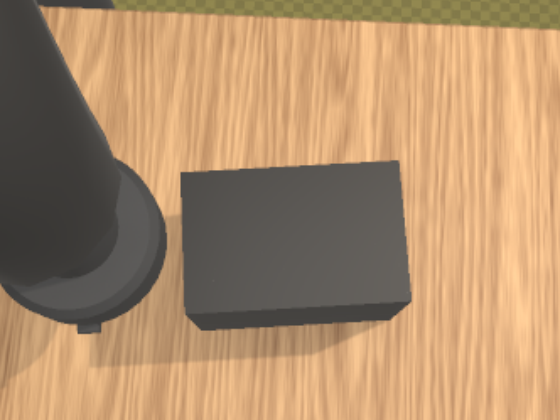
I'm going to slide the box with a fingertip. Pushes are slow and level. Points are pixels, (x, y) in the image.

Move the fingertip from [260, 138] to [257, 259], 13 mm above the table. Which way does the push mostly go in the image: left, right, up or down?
down

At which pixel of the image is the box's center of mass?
[293, 251]

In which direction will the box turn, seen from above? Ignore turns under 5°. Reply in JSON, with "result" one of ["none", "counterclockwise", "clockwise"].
{"result": "counterclockwise"}
